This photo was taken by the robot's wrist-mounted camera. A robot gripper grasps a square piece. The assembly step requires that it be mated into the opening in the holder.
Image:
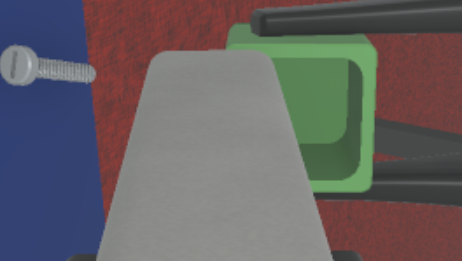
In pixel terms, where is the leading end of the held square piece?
(212, 113)
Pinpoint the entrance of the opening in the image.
(299, 120)
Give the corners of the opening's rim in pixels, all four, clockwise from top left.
(237, 57), (364, 57), (359, 180), (238, 180)
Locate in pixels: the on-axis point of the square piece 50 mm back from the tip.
(213, 190)
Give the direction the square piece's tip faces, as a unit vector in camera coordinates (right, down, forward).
[-0.04, -0.39, 0.92]
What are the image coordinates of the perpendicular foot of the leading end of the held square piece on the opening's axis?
(300, 124)
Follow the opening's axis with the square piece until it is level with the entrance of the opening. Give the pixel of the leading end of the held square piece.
(213, 109)
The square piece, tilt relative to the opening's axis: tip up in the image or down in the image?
Up
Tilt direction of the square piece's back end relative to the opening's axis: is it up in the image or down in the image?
Down
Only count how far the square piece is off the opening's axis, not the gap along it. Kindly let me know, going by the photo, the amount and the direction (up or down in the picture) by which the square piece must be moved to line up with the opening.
Down, 2.2 mm
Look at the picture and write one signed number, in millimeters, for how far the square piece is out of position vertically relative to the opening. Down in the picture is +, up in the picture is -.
-2.2 mm
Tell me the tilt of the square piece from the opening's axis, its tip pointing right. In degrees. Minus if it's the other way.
-2
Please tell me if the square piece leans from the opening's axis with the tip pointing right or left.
Left
